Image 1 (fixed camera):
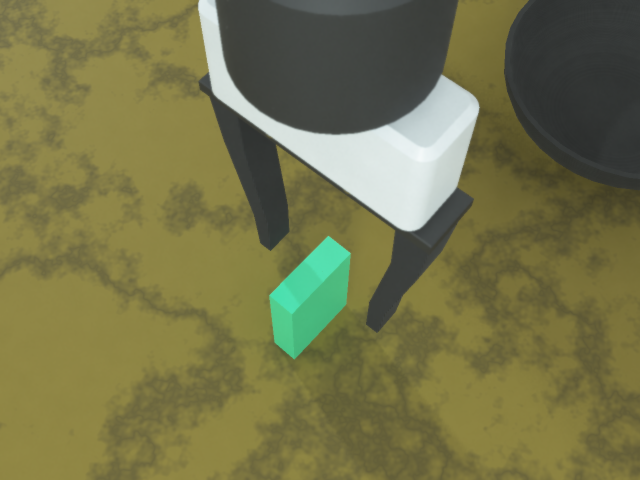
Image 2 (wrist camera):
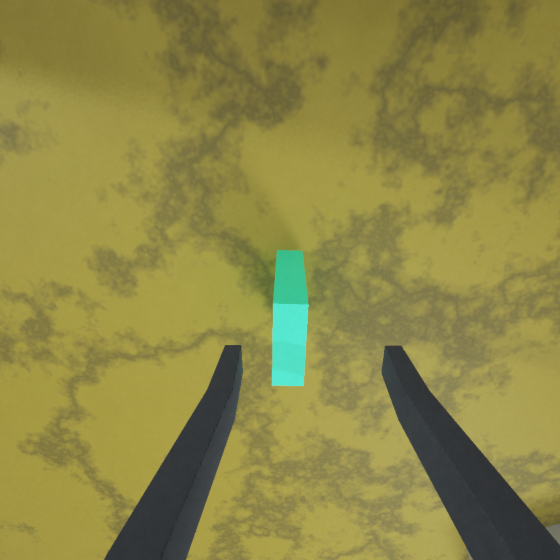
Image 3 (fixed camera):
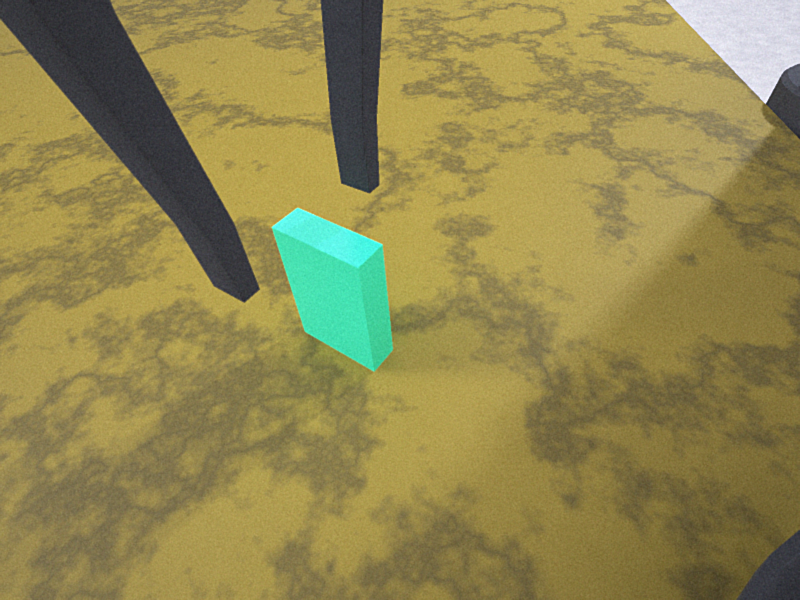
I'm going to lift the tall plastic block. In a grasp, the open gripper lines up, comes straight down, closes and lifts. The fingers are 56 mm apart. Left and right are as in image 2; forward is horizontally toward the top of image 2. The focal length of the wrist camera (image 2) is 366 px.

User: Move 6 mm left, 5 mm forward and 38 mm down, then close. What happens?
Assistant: It's held firmly, and lifts cleanly.

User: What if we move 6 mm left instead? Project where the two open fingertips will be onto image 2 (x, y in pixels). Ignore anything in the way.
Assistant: (226, 359) and (367, 359)

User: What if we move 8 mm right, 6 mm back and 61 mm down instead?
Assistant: (269, 302) and (370, 302)
